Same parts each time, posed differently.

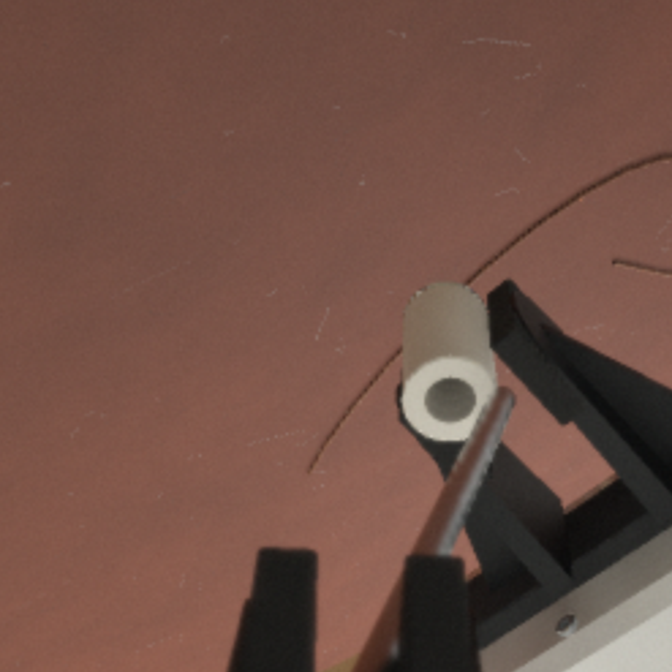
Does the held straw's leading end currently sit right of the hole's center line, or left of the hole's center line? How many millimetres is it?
right, 9.2 mm
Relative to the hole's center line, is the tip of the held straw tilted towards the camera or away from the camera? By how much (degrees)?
away, 11°
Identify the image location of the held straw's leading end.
(502, 399)

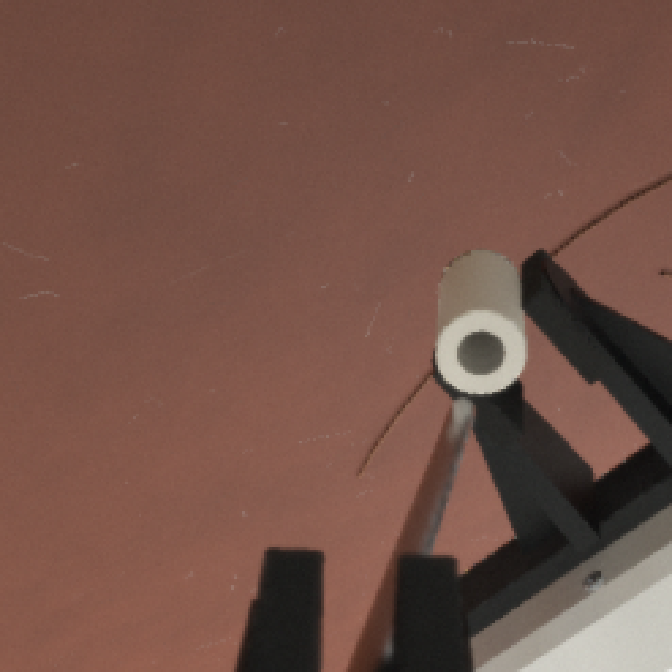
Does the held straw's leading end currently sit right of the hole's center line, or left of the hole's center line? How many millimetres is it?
left, 3.3 mm
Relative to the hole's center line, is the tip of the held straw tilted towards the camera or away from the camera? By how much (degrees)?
away, 10°
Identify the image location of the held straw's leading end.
(462, 411)

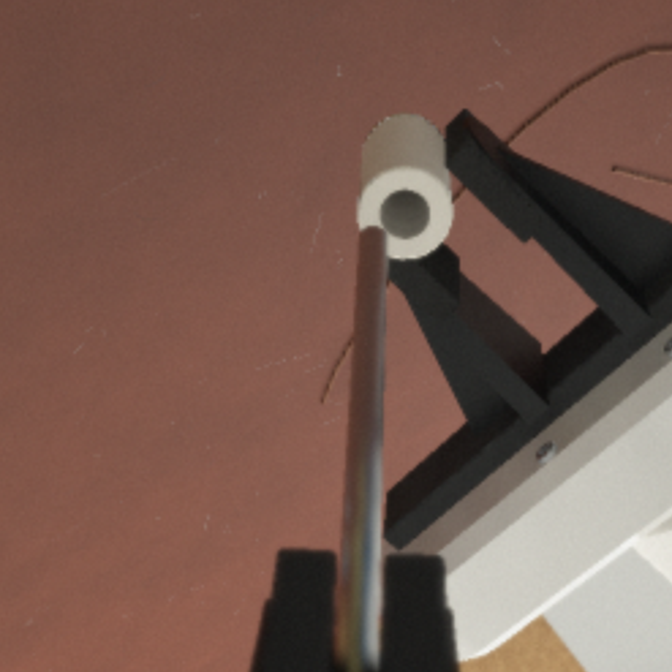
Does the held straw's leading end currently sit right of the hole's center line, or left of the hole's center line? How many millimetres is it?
left, 5.4 mm
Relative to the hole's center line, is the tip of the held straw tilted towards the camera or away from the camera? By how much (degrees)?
towards, 8°
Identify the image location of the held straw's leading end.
(373, 238)
